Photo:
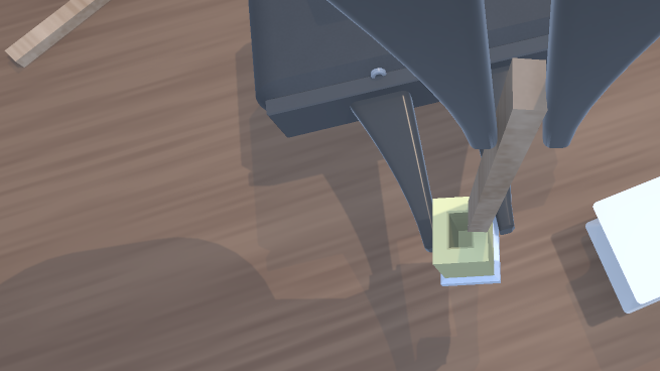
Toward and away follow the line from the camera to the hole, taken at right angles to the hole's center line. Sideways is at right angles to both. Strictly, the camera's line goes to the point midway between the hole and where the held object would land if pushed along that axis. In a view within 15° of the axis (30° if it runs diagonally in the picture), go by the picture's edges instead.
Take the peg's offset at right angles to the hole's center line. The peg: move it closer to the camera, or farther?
Closer
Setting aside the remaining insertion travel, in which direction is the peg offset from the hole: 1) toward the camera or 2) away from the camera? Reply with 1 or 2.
2
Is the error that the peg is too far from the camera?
Yes
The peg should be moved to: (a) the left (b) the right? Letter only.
a
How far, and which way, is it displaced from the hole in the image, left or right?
6 mm right
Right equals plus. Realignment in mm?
-6 mm
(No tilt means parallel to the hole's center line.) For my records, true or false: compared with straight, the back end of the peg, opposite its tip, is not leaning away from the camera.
True
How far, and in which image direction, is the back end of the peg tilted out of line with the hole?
10° to the right
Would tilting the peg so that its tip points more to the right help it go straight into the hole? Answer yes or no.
yes
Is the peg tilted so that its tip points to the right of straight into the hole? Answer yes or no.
no
